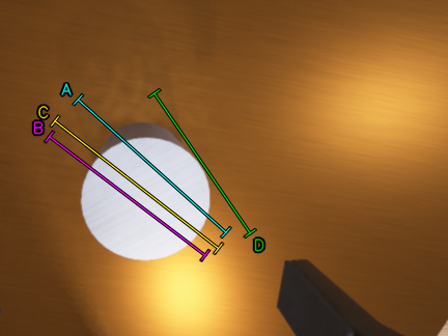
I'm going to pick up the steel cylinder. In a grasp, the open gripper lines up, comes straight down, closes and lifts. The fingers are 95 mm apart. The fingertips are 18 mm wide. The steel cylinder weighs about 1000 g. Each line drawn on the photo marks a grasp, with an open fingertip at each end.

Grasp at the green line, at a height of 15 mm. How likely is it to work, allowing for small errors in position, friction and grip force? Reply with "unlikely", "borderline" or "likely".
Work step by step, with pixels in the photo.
Open fingertips: (154, 93) and (250, 233)
Way in: clear.
The fingers overlap it by 48 mm from their tips.
They only catch its edge, so the first finger pushes it aside.
Answer: unlikely
